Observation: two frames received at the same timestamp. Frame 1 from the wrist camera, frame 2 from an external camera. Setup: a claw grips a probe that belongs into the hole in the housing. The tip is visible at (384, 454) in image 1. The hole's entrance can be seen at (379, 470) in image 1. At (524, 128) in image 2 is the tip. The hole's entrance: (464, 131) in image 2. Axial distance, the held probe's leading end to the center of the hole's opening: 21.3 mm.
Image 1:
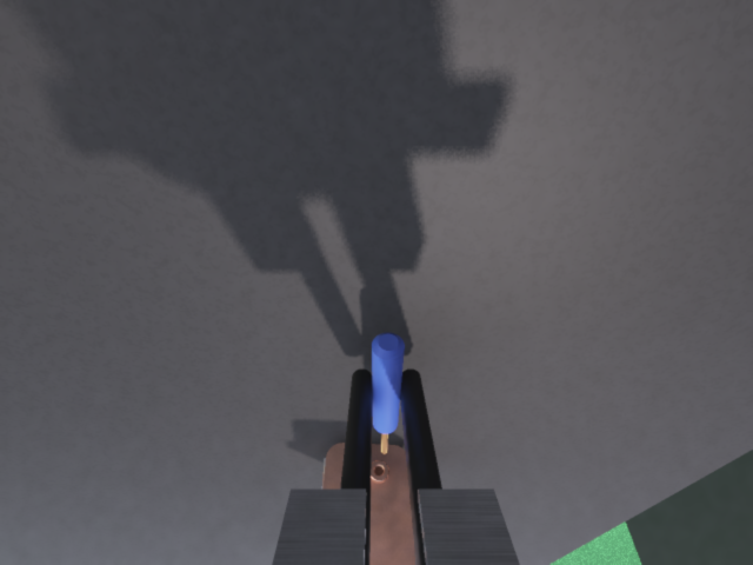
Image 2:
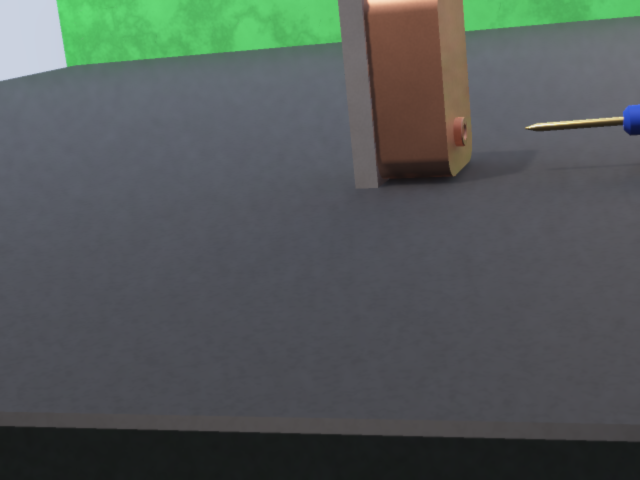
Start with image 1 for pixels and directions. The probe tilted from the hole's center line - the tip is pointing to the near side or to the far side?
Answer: far side

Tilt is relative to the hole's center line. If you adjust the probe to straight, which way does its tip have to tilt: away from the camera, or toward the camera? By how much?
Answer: Toward the camera, 2 degrees

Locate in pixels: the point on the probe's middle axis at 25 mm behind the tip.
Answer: (384, 431)

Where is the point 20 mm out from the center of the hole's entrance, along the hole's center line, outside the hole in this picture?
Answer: (383, 455)

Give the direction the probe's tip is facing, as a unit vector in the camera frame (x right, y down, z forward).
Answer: [0.00, 0.70, 0.72]

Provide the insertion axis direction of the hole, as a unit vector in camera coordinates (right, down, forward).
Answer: [-0.10, 0.70, 0.71]

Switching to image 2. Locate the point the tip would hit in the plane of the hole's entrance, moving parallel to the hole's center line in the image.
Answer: (464, 131)

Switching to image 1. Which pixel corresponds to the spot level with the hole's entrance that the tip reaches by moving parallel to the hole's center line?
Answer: (379, 470)

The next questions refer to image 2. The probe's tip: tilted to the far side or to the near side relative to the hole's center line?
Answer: near side

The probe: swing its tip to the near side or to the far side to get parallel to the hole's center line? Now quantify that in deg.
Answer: far side, 6°
